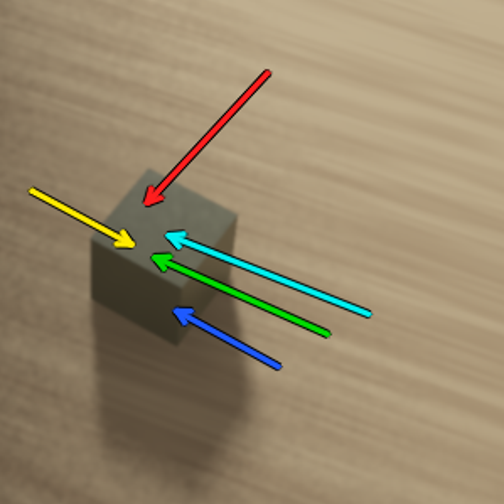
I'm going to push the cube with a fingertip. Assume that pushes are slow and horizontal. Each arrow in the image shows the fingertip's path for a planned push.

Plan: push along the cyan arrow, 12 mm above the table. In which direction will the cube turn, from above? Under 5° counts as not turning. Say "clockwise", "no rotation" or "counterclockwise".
counterclockwise
